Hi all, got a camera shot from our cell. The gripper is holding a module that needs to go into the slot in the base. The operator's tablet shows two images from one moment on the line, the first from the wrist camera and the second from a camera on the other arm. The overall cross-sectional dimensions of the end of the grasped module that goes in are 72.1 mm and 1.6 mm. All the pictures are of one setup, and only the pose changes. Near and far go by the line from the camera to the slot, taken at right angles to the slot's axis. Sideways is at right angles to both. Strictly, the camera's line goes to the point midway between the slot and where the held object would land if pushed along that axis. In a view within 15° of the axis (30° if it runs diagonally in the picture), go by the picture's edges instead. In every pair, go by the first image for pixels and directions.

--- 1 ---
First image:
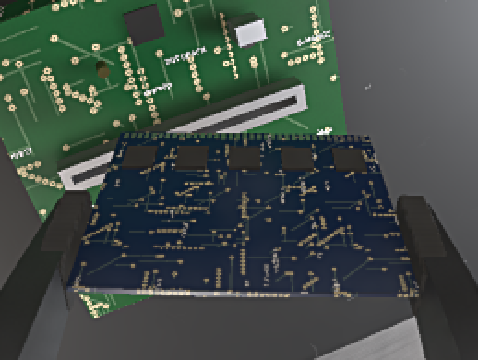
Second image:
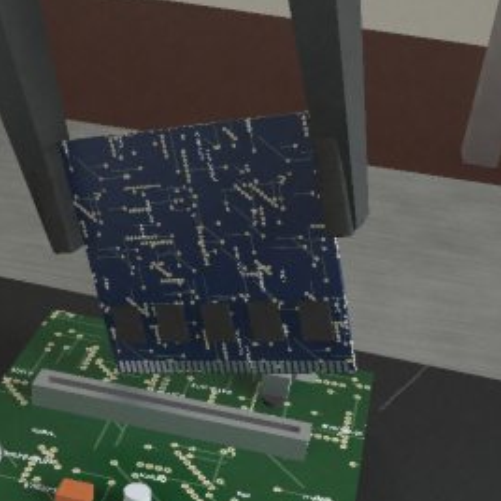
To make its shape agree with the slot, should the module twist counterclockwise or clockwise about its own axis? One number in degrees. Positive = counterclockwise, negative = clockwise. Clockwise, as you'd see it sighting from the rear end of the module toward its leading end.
13
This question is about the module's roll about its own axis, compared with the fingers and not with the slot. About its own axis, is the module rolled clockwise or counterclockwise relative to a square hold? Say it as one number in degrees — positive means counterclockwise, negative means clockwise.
0
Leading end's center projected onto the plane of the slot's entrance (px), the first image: (231, 116)
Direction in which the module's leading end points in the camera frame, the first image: [0.03, -0.56, 0.83]

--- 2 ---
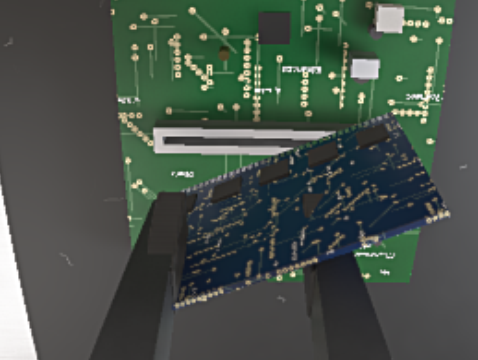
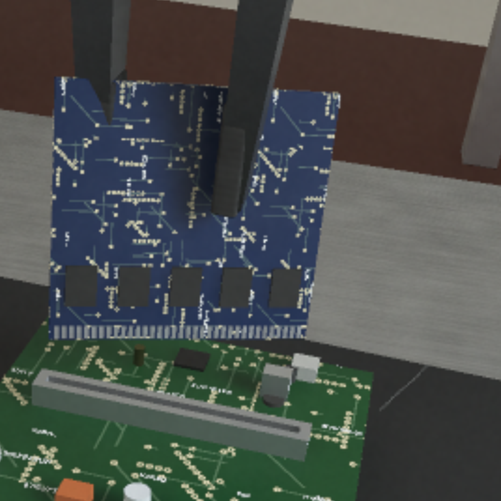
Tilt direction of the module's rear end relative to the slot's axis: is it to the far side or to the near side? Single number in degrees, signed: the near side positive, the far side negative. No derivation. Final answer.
7
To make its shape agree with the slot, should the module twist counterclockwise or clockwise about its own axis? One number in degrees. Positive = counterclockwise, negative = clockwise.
-24
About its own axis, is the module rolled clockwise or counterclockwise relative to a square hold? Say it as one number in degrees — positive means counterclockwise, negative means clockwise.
24
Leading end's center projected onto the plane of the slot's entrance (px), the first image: (275, 130)
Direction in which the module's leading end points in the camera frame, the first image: [0.09, -0.41, 0.91]
